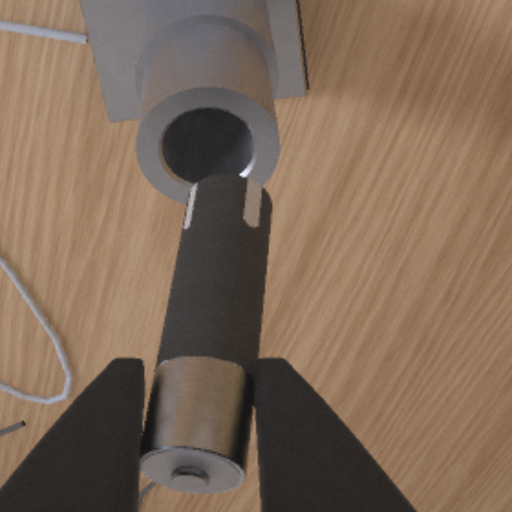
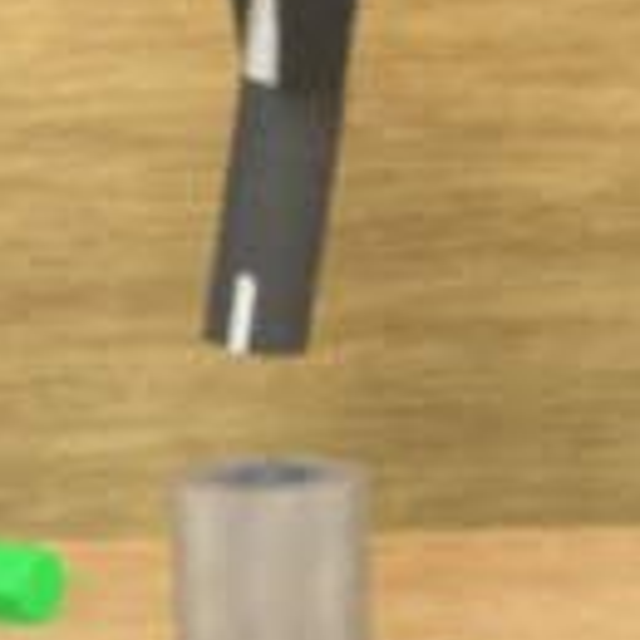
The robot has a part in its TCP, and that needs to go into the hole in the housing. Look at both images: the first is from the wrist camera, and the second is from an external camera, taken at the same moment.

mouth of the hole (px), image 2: (268, 472)
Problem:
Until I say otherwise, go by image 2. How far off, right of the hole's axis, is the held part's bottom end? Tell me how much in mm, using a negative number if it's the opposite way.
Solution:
-1.2
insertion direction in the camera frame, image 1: [0.00, -0.47, 0.88]
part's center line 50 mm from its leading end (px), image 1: (190, 473)
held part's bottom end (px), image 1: (230, 202)
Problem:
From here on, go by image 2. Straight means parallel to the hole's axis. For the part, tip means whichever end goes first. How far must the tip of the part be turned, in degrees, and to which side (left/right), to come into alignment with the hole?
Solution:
10.4 degrees, right
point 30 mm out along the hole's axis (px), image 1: (209, 255)
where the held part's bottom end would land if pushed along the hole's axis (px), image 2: (258, 468)
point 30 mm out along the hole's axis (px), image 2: (260, 249)
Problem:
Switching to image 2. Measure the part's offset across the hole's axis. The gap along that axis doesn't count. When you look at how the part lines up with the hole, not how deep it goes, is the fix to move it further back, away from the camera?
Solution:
No
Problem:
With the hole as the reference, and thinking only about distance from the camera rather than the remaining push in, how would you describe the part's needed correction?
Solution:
Closer to the camera
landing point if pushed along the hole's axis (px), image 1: (227, 147)
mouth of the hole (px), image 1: (208, 150)
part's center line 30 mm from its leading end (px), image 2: (288, 124)
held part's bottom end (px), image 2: (254, 344)
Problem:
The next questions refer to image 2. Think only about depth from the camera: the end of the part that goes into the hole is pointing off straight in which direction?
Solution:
Away from the camera
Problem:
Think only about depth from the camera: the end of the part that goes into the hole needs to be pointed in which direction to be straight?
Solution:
Toward the camera
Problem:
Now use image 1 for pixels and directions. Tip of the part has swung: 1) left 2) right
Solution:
2
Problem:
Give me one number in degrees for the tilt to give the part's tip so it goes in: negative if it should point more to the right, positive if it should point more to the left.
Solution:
+7.6°
